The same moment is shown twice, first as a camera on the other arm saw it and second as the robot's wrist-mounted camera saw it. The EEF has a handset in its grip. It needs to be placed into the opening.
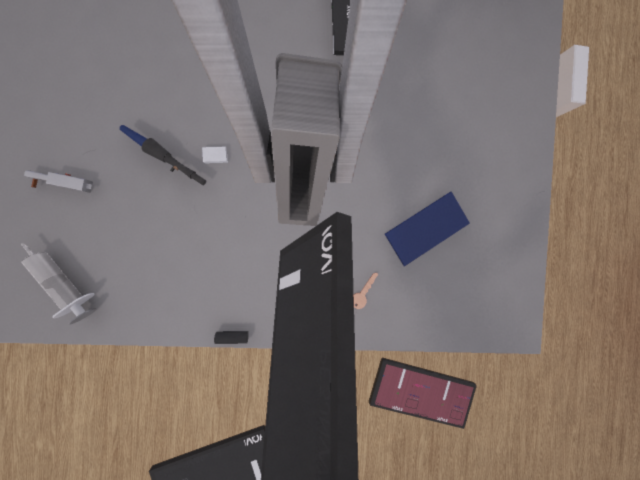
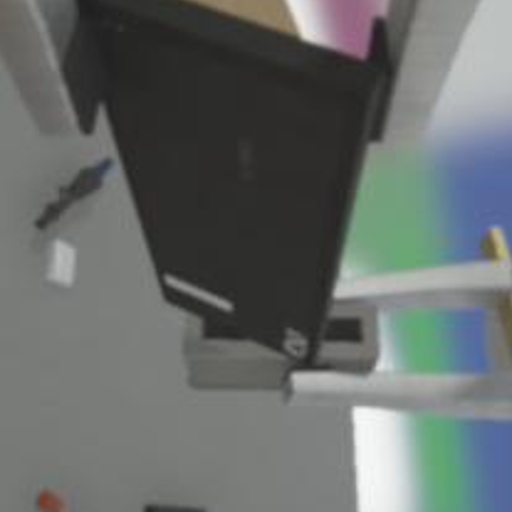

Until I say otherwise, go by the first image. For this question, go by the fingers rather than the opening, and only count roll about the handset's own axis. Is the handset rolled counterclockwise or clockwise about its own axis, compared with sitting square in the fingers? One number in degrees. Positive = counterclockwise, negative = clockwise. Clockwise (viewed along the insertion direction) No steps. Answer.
-25
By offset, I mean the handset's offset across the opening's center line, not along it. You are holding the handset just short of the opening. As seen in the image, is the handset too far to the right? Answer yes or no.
Yes
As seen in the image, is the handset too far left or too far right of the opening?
Too far right
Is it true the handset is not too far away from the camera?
No
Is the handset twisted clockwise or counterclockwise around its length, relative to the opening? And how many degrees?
25° clockwise
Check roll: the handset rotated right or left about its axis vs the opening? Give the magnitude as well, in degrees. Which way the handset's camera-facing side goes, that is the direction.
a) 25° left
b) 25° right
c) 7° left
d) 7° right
b
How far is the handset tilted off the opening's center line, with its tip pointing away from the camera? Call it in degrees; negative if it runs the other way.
0
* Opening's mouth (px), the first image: [300, 192]
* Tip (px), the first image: [309, 236]
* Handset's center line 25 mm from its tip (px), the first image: [307, 282]
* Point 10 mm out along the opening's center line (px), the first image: [299, 209]
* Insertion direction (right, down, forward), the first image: [0.02, -0.93, 0.37]
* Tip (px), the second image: [241, 325]
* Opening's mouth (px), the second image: [282, 328]
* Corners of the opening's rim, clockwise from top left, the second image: [202, 314], [362, 317], [363, 343], [200, 339]
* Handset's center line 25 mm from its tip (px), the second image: [239, 296]
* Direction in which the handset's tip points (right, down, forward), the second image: [-0.02, 0.49, 0.87]
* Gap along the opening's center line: 17.0 mm
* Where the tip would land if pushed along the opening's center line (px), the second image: [242, 342]
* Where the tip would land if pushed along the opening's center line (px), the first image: [310, 208]
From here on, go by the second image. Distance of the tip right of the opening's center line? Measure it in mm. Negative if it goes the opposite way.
-16.0
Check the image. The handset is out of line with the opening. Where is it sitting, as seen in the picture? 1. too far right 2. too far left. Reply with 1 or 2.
2
